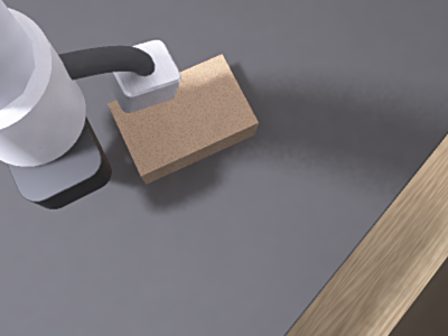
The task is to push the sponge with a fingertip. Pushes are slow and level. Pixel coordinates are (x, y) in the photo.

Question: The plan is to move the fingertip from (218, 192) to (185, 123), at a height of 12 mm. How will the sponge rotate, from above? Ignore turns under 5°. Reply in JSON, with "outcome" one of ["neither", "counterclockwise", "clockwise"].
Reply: {"outcome": "neither"}
